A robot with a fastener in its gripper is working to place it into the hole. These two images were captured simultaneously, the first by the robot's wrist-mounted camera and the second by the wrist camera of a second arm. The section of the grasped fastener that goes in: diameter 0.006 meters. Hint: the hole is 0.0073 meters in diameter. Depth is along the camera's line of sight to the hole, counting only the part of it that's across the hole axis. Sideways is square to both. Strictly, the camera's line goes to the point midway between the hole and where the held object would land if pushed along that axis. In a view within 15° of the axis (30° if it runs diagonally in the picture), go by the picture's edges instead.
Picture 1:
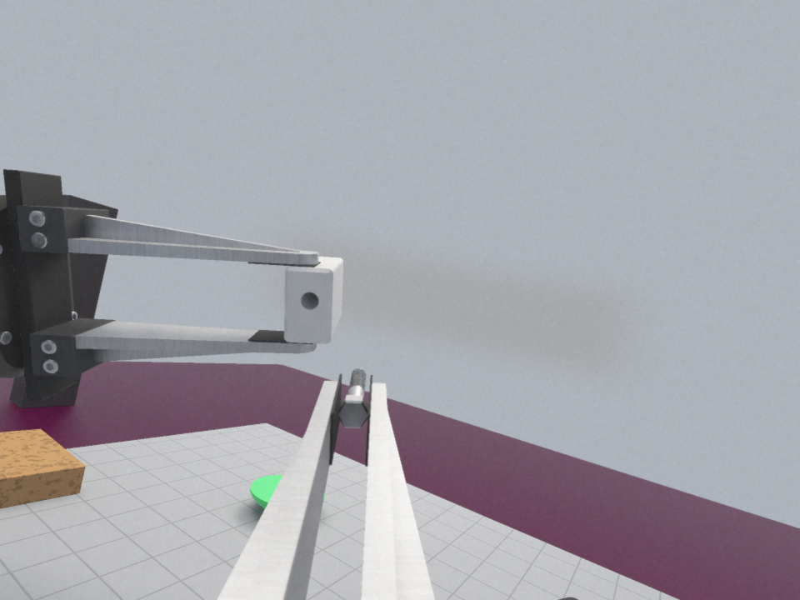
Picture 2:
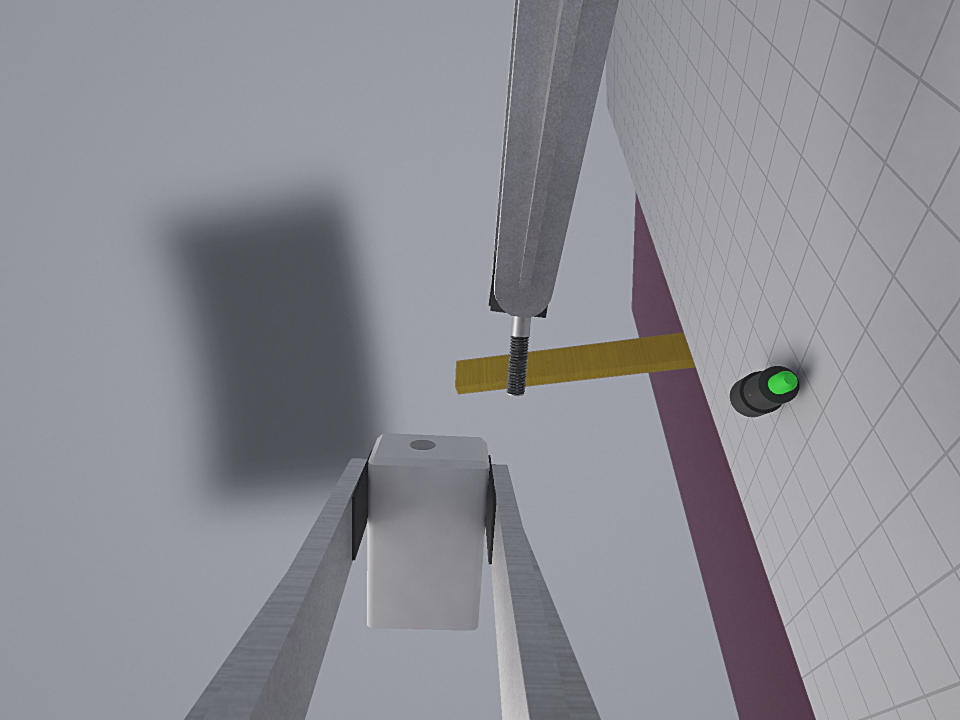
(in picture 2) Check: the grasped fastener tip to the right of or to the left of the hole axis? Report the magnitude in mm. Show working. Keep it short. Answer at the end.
Tip at (515, 393), hole at (422, 444)
Gap along the axis ≈ 9.4 mm
Pushed straight in, it lands at (513, 421)
Its miss has a component of 88.6 px to the right
Scale that way ≈ 3.37 px/mm
Offset = 88.6 / 3.37 = 26.3 mm
=> 26.3 mm right

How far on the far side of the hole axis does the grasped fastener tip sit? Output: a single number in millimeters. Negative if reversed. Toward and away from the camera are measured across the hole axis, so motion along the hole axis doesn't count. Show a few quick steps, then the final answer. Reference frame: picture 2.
Picture 2: tip at (515, 393), hole at (422, 444)
Picture 1: tip at (358, 375), hole at (309, 300)
Let g be the gap along the axis, d the offset away from picture 2's camera, and s the offset to the right in picture 2
s ≈ 26.3 mm
In picture 2 it looks 16.5 mm out along the axis: 0.92 g + 0.39 d - 0.04 s = 16.5
In picture 1 it looks 33.7 mm across the axis (right is positive): 0.81 d + 0.58 s = 33.7
Solving: g = 9.4 mm, d = 22.8 mm
=> 22.8

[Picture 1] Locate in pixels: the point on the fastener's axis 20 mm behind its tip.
(356, 394)

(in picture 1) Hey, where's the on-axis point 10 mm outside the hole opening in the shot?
(305, 305)

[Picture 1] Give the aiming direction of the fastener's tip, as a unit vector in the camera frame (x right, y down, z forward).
[-0.05, -0.19, 0.98]

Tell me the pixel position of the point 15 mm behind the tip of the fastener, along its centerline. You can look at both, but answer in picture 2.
(519, 346)

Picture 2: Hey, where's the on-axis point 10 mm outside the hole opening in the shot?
(423, 410)

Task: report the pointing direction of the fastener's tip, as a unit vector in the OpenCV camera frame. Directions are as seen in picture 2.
[-0.06, 0.97, 0.25]

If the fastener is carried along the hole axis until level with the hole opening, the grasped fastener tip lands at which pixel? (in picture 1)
(359, 367)

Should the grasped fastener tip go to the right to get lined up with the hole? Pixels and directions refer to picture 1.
no

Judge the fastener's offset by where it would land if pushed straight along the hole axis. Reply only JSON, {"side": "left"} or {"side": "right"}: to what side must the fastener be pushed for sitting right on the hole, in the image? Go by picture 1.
{"side": "left"}
